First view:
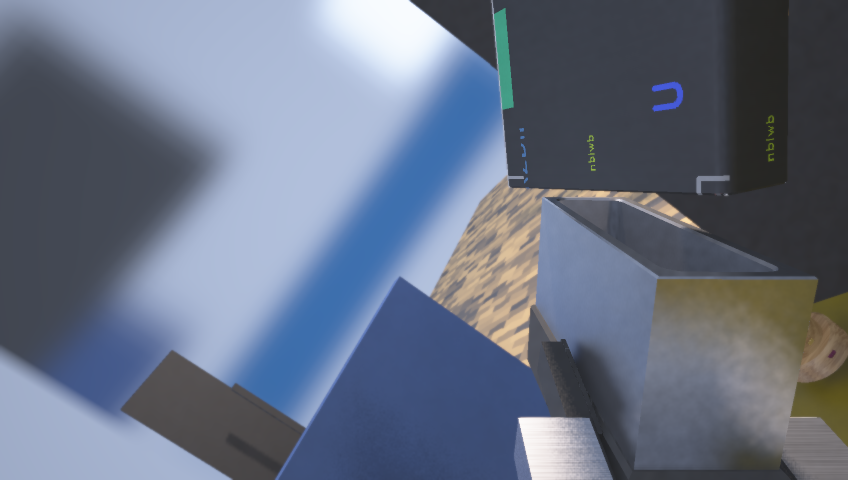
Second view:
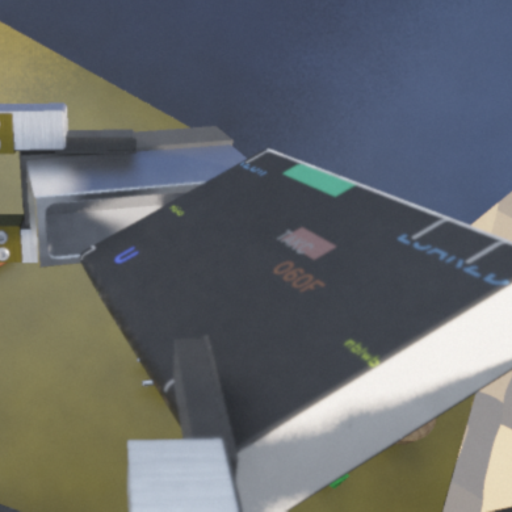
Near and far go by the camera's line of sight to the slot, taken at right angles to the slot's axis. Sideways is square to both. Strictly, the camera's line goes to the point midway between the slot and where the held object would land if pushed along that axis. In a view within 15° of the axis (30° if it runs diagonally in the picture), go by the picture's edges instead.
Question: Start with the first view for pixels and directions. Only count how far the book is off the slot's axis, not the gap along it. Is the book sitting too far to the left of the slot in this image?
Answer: Yes
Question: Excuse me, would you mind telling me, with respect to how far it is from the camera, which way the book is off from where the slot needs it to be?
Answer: Too far from the camera
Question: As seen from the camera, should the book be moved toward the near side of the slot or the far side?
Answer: near
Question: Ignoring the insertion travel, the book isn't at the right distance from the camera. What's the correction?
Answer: Bring it closer to the camera.
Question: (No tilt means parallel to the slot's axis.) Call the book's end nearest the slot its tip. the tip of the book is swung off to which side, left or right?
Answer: right
